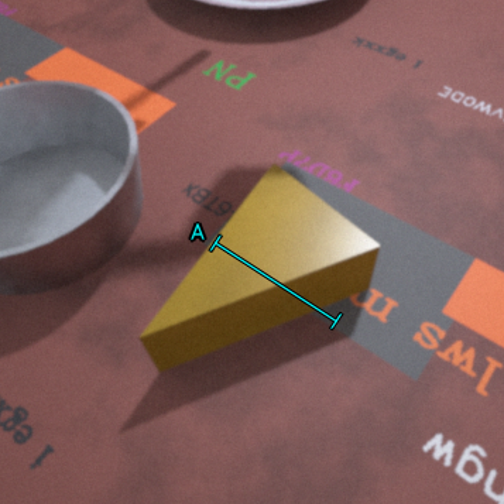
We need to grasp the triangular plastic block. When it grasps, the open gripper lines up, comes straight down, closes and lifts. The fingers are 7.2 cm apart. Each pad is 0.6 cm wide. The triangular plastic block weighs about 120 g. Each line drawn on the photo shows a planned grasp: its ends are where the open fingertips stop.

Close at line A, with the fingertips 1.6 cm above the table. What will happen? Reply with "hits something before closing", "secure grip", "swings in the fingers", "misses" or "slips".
secure grip
